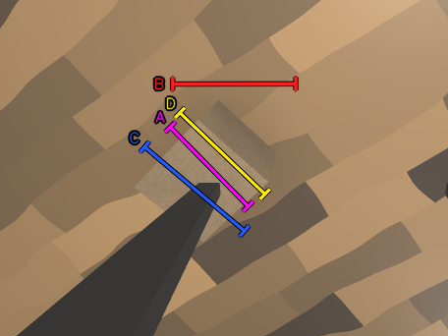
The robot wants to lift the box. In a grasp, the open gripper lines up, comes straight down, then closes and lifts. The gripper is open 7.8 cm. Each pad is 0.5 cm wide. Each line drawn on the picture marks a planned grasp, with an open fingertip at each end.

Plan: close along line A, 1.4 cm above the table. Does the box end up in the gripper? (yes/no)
yes
